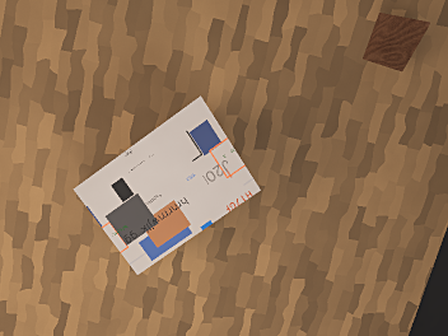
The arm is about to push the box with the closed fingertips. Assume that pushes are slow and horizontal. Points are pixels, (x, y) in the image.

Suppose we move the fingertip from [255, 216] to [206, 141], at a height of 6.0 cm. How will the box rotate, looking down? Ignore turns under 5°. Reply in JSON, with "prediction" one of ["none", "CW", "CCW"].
{"prediction": "CCW"}
